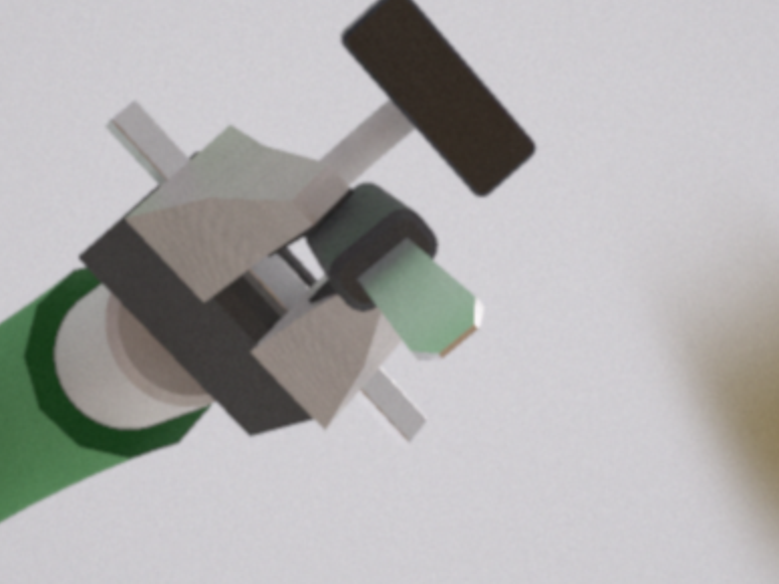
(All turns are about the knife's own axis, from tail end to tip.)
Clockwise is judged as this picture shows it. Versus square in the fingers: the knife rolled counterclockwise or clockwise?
clockwise

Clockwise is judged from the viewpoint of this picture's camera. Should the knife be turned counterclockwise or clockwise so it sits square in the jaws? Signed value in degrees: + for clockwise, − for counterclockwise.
-2

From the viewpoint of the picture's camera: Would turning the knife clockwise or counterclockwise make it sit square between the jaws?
counterclockwise

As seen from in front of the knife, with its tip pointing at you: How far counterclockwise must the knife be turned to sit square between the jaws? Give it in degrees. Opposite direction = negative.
2
